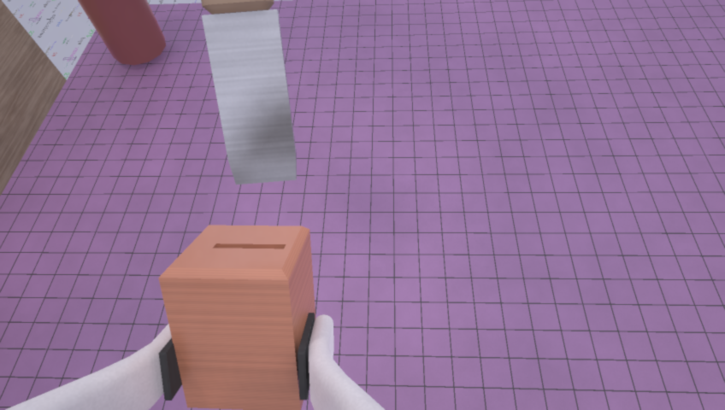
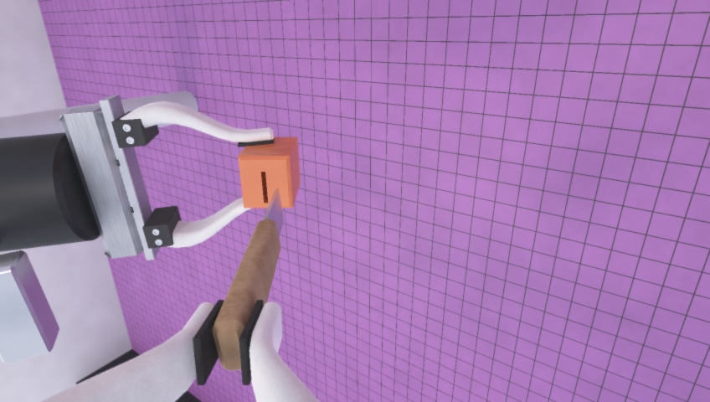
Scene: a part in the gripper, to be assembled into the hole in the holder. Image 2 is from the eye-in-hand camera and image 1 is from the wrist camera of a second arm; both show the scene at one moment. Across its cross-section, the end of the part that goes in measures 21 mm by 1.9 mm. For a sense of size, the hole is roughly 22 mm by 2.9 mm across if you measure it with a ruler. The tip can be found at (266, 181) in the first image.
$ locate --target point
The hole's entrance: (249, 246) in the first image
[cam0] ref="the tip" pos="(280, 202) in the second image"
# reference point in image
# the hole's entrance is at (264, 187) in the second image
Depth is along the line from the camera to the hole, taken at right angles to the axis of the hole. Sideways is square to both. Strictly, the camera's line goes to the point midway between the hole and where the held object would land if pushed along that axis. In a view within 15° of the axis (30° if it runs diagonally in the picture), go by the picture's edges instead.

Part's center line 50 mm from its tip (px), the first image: (239, 10)
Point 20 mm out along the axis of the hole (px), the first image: (241, 184)
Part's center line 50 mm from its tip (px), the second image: (269, 236)
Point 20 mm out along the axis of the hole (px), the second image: (258, 199)
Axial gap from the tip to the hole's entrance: 17 mm
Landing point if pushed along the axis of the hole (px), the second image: (284, 192)
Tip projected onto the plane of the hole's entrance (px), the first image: (271, 229)

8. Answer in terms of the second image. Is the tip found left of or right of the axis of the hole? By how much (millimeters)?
Right, 13 mm

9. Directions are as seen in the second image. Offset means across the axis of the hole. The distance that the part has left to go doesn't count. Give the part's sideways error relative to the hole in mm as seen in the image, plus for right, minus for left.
+13 mm

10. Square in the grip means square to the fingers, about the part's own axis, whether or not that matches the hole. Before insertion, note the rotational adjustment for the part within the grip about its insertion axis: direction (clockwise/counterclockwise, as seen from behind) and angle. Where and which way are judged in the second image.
Clockwise, 6°

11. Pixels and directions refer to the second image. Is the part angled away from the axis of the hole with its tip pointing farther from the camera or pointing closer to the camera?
Farther

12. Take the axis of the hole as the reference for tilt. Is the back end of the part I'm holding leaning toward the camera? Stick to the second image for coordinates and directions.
Yes.

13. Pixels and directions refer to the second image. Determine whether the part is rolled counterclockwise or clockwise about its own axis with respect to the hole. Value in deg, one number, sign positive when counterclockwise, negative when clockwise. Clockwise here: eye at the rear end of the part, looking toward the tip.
5

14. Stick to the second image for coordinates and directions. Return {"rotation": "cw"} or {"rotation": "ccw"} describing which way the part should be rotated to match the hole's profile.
{"rotation": "cw"}

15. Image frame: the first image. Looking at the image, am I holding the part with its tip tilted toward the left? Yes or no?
No

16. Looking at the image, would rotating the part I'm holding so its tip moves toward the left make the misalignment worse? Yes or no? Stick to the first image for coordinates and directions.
No

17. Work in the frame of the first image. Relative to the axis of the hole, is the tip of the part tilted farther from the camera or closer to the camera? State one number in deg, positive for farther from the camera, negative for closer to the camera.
-3

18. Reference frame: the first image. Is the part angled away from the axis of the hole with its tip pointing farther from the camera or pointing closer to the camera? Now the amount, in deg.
Closer, 3 degrees
